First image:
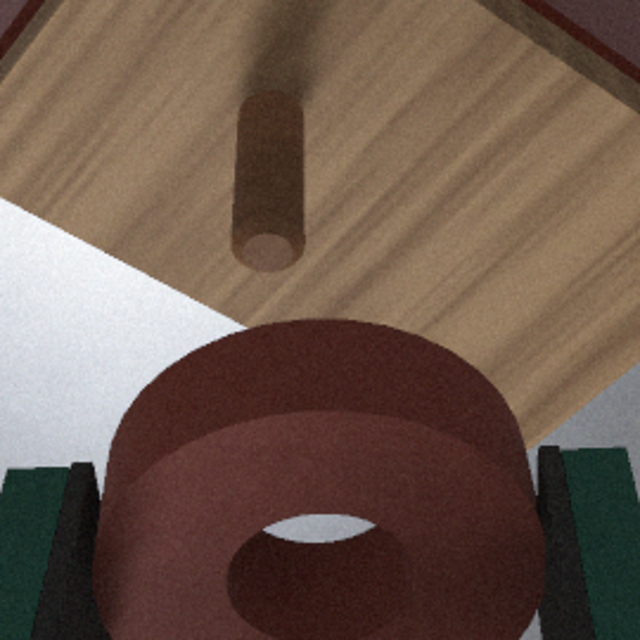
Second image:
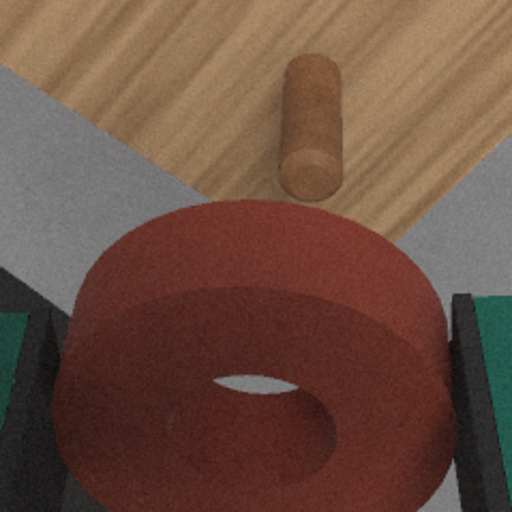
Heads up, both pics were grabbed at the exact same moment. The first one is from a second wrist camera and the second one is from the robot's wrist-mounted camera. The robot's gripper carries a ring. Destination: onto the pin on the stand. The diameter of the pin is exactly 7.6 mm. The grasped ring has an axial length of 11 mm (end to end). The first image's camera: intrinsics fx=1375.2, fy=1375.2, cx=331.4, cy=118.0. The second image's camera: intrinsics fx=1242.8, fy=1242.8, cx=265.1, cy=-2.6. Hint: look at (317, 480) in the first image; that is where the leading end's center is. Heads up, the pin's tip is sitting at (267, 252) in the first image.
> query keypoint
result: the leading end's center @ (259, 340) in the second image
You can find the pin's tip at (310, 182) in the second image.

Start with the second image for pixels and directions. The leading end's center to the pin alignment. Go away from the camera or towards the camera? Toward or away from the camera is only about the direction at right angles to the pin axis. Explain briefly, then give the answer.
The second image: leading end at (259, 340), pin at (310, 182)
The first image: leading end at (317, 480), pin at (267, 252)
Let g be the gap along the axis, d the offset away from the second image's camera, and s the offset to the right in the second image
s ≈ -4.6 mm
In the second image it looks 14.9 mm out along the axis: 0.58 g + 0.81 d + 0.02 s = 14.9
In the first image it looks 19.2 mm out along the axis: 0.66 g - 0.75 d + 0.02 s = 19.2
Solving: g = 27.7 mm, d = -1.3 mm
=> Away

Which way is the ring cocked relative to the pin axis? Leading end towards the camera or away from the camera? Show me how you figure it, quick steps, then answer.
If it were straight, the ring would be seen about 43° from end-on
It's seen about 48° from end-on
Its tail end leans 48 - 43 = 5° away from the camera, so its leading end points towards the camera
=> Towards
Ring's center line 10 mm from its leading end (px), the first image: (320, 574)
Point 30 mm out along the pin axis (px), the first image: (262, 492)
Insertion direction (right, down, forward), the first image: [-0.02, -0.58, 0.81]
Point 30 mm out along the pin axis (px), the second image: (307, 370)
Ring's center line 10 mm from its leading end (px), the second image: (252, 426)
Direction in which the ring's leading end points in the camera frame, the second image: [0.06, -0.53, 0.85]
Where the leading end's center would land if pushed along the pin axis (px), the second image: (270, 171)
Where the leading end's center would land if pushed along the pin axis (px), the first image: (313, 262)
